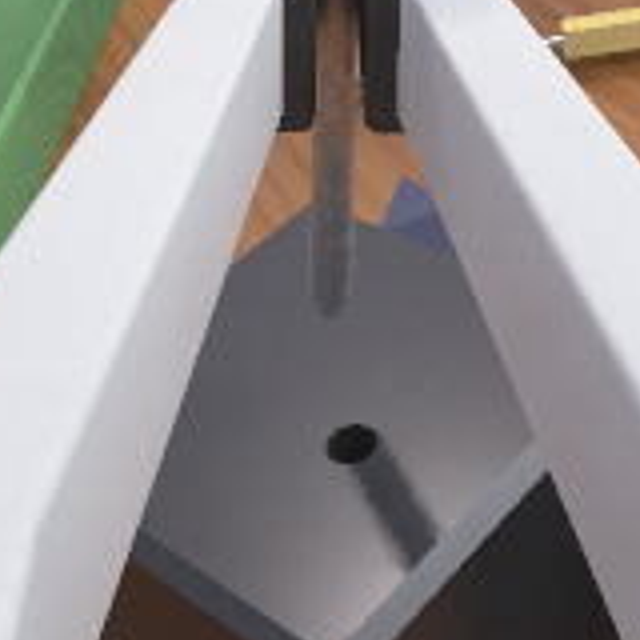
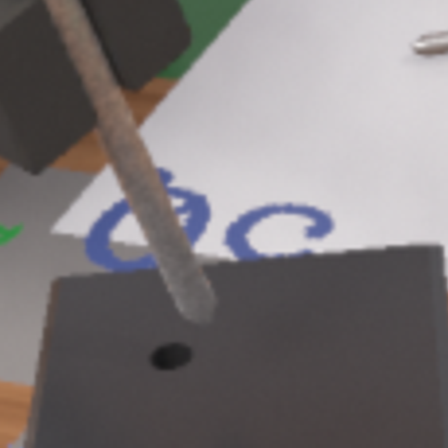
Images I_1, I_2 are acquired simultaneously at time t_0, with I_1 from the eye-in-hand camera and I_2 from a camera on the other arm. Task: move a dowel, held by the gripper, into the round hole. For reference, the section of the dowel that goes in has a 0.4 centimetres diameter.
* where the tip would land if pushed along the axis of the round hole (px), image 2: (218, 382)
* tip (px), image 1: (331, 313)
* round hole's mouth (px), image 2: (171, 356)
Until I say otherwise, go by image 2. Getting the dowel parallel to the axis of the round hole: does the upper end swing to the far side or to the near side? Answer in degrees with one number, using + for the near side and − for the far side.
-7
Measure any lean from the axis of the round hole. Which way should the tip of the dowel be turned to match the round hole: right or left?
Left
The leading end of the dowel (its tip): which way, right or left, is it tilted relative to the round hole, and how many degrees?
Right, 10°
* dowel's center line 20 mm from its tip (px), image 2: (140, 182)
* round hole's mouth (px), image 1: (351, 444)
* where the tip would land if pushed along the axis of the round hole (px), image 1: (348, 385)
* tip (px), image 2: (205, 320)
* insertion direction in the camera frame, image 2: [0.05, 0.73, 0.68]
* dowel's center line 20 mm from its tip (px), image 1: (333, 129)
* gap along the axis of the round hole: 8.4 mm
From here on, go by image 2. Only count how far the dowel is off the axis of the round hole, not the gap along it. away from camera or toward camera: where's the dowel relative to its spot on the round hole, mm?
toward camera, 6.3 mm
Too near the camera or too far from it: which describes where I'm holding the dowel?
Too near the camera.
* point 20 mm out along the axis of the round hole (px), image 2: (137, 206)
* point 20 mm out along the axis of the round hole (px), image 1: (308, 262)
